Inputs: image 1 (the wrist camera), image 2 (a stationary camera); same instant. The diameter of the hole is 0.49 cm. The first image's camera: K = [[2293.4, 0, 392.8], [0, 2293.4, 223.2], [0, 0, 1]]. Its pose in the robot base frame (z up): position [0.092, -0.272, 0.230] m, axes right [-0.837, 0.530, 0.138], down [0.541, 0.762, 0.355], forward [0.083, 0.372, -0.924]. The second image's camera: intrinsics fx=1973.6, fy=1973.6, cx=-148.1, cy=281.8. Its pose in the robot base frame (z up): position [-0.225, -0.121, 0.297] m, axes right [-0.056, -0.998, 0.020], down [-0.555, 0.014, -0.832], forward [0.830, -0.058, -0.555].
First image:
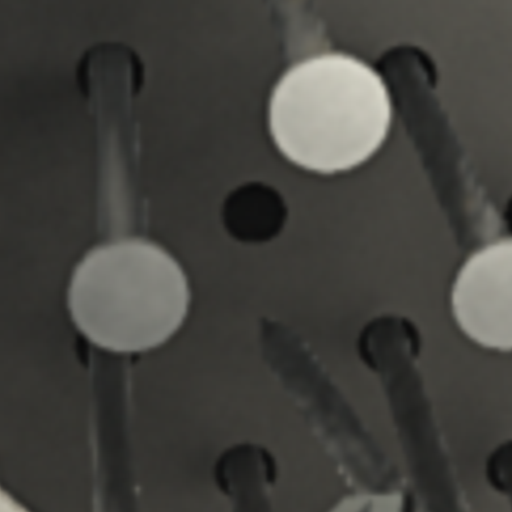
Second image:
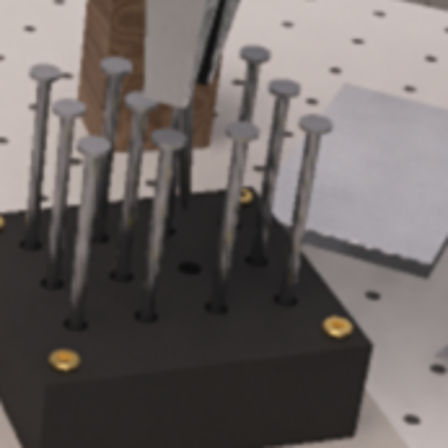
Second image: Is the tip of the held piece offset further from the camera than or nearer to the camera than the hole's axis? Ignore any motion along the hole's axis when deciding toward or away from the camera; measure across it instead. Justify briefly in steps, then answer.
The second image: tip at (184, 210), hole at (189, 268)
The first image: tip at (262, 319), hole at (254, 213)
Let g be the gap along the axis, d the offset away from the second image's camera, and s the offset to the right in the second image
s ≈ -2.7 mm
In the second image it looks 11.6 mm out along the axis: 0.84 g + 0.54 d = 11.6
In the first image it looks -1.1 mm across the axis (right is positive): -0.99 d - 0.1 s = -1.1
Solving: g = 12.9 mm, d = 1.4 mm
=> Further
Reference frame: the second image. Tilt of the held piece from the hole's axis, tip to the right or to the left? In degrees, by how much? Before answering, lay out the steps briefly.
Tip at (184, 210)
20 mm back along its center line: (185, 134)
If it were straight, that would be at (195, 125)
The difference has a component of 8.8 px to the left
At about 5.09 px/mm, that's 8.8 / 5.09 = 1.7 mm
Its back end leans asin(1.7 / 20) = 5° that way, so its tip points to the right
=> Right, 5°
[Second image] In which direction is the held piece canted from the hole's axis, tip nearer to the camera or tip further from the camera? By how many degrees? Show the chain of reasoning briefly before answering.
If it were straight, the held piece would be seen about 59° from end-on
It's seen about 49° from end-on
Its back end leans 59 - 49 = 10° nearer to the camera, so its tip points further from the camera
=> Further, 10°
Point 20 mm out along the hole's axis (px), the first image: (279, 320)
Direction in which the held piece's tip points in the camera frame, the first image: [-0.33, -0.37, 0.87]
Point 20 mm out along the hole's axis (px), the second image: (201, 185)
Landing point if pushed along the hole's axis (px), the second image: (177, 263)
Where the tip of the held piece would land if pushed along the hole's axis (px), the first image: (247, 251)
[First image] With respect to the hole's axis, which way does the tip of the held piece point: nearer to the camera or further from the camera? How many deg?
Nearer, 4°
